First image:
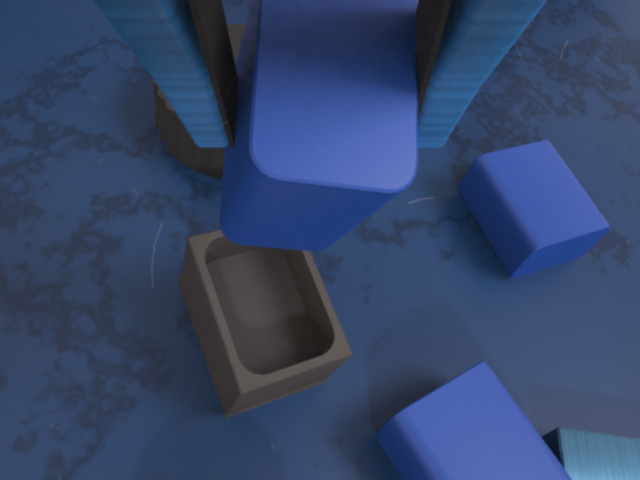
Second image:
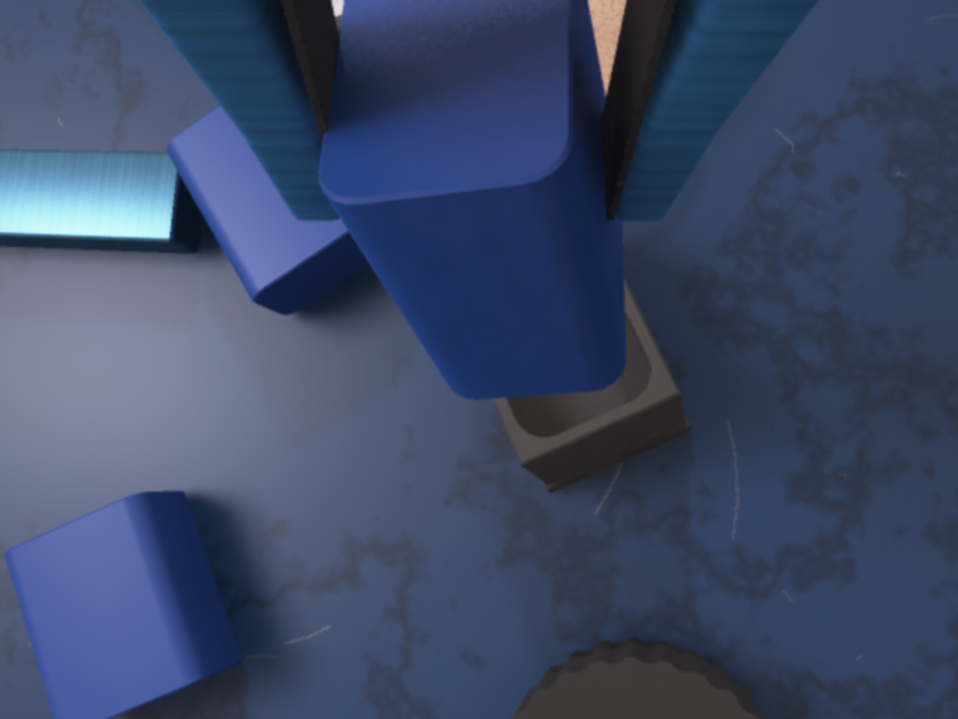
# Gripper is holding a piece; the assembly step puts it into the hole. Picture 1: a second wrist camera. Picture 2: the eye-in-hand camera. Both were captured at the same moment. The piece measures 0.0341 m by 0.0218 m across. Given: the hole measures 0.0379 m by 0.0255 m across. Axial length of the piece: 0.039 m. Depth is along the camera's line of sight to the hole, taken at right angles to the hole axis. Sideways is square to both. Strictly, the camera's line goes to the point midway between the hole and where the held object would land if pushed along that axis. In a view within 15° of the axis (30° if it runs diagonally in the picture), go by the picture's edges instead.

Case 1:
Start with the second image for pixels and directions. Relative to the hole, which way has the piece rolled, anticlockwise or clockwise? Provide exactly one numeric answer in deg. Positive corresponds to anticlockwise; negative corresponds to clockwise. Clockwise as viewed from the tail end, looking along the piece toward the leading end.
-21
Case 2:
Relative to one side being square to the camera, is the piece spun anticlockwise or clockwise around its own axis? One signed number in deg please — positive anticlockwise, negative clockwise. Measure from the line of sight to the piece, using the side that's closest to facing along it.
-18
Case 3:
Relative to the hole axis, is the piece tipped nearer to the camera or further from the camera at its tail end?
further
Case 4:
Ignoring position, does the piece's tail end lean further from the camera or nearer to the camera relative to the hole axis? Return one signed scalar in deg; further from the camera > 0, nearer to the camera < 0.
12
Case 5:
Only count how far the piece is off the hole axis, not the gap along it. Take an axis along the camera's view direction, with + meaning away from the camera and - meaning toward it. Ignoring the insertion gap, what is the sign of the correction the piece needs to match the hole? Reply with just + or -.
+
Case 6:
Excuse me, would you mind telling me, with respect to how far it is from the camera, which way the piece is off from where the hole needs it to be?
Too near the camera
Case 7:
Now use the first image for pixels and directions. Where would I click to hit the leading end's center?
[282, 160]
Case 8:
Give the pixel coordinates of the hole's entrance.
[269, 295]
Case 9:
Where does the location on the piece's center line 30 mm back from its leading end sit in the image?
[322, 91]
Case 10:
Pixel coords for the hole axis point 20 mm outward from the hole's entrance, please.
[284, 265]
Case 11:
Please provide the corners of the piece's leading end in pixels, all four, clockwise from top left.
[231, 68], [341, 86], [334, 253], [217, 242]
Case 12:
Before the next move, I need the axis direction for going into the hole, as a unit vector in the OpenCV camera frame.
[-0.25, 0.41, 0.88]
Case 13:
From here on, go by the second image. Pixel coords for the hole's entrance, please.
[551, 323]
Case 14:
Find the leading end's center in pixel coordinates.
[536, 272]
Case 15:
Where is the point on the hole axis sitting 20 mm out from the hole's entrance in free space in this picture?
[530, 288]
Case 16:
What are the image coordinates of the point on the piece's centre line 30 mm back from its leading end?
[476, 108]
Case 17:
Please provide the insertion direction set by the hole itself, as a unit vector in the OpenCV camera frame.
[0.23, 0.24, 0.94]
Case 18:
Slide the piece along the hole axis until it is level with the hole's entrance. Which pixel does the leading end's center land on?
[587, 367]
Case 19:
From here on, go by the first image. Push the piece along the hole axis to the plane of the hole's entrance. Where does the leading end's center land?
[247, 262]
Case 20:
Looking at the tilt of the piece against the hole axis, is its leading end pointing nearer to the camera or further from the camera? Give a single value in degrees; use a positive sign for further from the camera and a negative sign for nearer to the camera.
12
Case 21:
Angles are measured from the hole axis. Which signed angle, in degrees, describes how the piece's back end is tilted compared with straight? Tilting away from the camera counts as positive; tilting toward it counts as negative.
-12°
